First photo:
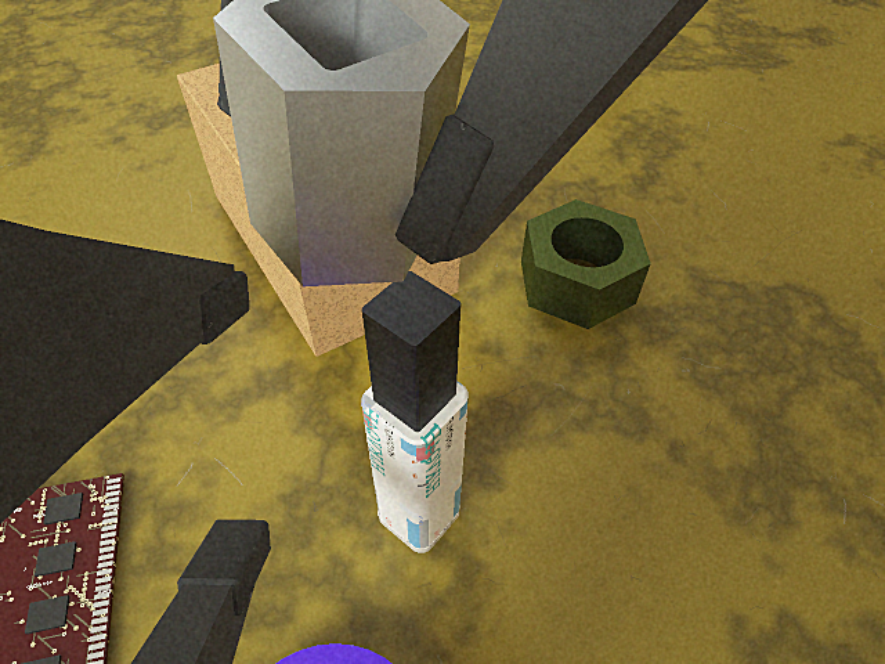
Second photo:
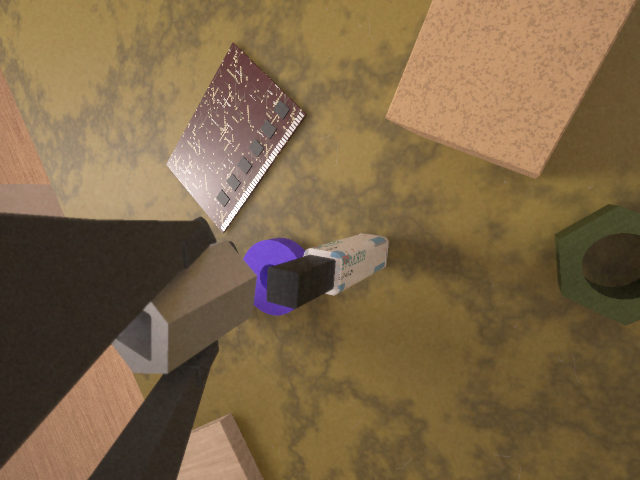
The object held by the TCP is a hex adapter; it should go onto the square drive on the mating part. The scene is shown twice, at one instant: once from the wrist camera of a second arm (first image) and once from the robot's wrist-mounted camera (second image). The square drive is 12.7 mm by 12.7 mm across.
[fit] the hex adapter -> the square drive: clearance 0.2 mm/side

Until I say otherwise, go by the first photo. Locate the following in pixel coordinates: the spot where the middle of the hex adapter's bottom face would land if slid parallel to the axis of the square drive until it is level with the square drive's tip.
(359, 314)
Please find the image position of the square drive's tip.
(411, 306)
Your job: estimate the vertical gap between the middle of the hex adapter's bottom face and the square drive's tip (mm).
20.8
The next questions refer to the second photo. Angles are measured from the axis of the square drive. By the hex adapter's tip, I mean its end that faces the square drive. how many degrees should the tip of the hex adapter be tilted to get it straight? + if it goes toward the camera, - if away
-4°
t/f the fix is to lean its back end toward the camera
true
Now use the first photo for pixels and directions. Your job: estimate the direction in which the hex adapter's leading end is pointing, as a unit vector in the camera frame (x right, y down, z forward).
[-0.12, 0.55, 0.82]
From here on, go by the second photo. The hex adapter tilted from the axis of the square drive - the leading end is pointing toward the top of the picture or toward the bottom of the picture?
Up
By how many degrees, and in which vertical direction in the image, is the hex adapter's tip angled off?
7° up
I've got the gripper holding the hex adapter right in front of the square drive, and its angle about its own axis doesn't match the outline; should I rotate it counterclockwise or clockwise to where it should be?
Rotate it 11° counterclockwise.
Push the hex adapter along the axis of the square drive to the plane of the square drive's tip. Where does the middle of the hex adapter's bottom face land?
(265, 268)
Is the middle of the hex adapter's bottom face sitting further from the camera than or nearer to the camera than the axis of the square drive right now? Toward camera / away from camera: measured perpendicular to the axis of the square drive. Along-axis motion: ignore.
Further
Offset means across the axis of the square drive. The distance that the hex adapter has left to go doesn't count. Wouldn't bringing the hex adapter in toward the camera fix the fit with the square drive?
Yes
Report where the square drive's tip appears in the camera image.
(282, 287)
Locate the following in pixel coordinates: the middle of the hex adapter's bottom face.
(224, 281)
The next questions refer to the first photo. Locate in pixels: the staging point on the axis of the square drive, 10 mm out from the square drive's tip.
(409, 265)
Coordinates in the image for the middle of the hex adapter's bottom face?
(346, 221)
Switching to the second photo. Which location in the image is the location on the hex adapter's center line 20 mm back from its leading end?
(169, 308)
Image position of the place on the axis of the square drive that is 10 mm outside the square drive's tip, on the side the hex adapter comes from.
(264, 295)
